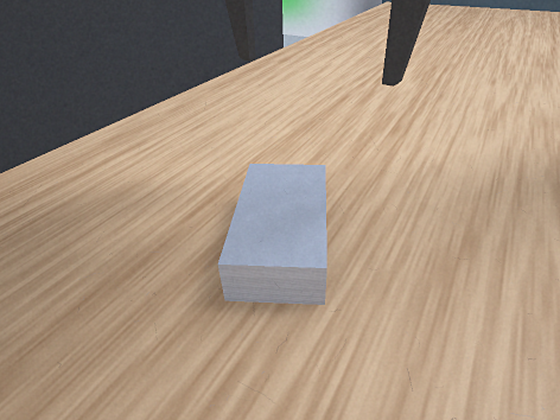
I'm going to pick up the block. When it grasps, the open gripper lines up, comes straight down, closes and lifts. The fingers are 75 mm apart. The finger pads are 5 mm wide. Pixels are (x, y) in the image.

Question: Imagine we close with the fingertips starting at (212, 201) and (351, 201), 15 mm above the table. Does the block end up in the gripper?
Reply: Yes
